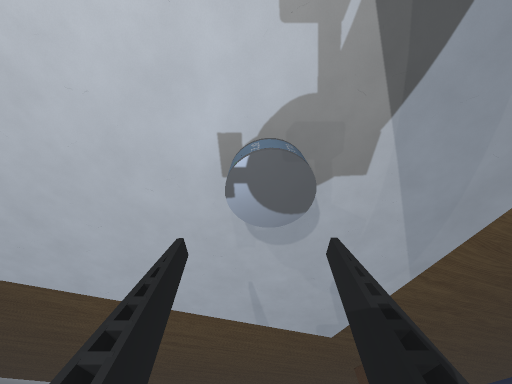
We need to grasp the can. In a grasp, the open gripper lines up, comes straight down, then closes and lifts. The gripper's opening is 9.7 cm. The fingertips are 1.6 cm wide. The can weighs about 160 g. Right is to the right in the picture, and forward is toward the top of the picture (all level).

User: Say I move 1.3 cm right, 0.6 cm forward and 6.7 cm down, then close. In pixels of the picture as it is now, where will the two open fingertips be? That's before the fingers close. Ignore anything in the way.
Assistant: (220, 188) and (319, 187)

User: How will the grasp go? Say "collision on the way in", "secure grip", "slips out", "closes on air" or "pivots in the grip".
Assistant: secure grip

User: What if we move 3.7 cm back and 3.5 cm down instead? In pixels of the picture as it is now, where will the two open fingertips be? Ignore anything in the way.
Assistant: (206, 244) and (307, 243)

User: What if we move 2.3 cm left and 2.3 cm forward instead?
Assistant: (141, 221) and (298, 220)

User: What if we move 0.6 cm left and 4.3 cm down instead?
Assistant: (194, 209) and (304, 208)

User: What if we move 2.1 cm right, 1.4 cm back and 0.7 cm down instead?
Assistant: (220, 251) and (348, 251)

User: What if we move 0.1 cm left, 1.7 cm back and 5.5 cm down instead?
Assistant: (207, 215) and (305, 215)

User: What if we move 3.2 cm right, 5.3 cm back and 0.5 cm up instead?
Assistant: (236, 296) and (355, 296)

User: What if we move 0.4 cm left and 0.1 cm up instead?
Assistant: (180, 248) and (323, 247)

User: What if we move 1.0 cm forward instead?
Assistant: (183, 236) and (331, 235)
